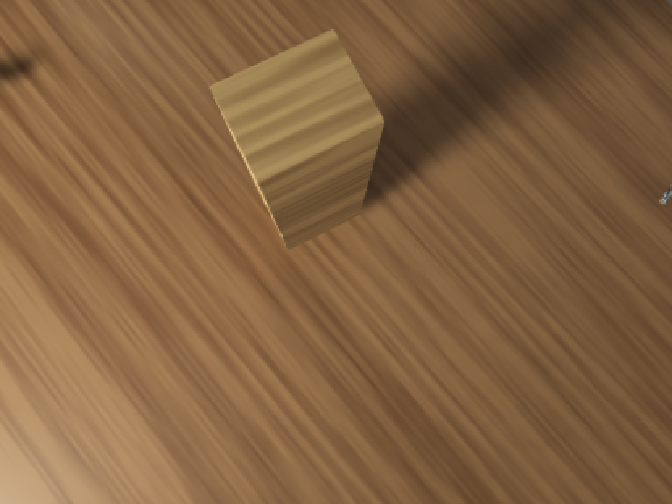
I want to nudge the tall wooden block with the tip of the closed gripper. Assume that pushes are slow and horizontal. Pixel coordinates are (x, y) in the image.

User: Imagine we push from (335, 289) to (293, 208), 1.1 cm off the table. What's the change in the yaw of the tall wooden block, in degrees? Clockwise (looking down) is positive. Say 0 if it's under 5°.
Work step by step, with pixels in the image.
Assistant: In the image, it goes mostly up.
The center of mass is at (304, 168). Projected to the push's height, it's at (308, 198).
The push's line passes left of the center of mass.
Pushing up, left of the center of mass, turns it clockwise.
Answer: 38
